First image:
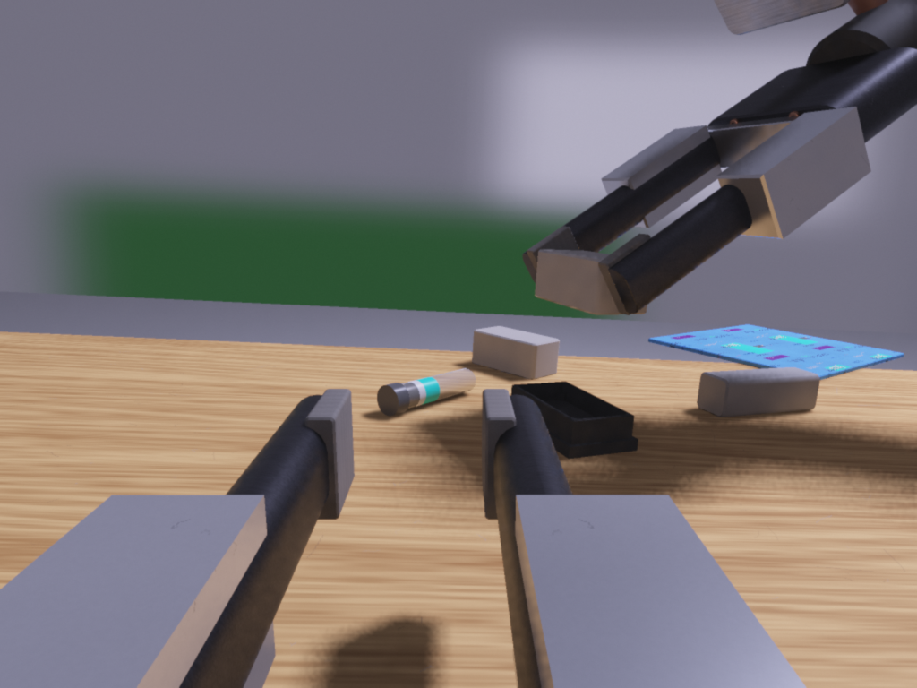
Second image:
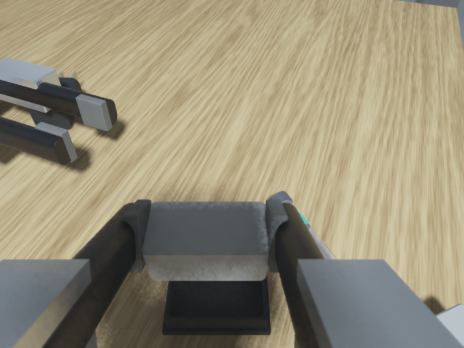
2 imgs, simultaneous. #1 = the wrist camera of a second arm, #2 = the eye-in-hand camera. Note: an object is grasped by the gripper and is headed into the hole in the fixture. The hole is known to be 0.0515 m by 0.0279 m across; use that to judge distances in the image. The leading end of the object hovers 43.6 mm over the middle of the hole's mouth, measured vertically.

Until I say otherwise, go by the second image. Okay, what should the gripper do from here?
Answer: Shift the object 0.2 cm right and 0.3 cm farther from the camera. Then push it straight in.

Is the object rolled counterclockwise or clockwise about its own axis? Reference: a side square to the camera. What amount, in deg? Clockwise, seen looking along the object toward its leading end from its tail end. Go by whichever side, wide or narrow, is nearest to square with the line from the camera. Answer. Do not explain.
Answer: 7° clockwise
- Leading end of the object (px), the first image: (587, 304)
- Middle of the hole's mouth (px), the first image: (569, 398)
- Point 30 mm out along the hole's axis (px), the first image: (575, 334)
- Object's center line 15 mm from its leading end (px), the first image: (590, 270)
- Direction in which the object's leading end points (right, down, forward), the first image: [-0.05, 0.98, 0.21]
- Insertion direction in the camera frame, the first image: [-0.05, 0.98, 0.21]
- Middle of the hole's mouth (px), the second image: (216, 291)
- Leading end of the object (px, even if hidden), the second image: (209, 254)
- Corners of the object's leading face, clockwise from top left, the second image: (159, 231), (261, 231), (264, 279), (151, 279)
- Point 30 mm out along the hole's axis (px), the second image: (214, 263)
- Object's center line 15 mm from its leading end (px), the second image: (207, 235)
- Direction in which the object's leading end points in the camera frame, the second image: [0.00, 0.70, 0.72]
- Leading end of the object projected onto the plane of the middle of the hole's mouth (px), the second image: (212, 297)
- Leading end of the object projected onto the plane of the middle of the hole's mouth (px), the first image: (577, 399)

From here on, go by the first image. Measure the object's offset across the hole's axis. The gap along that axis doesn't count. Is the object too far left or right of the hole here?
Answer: right

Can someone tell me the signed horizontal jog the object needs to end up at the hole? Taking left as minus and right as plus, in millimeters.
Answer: -4 mm
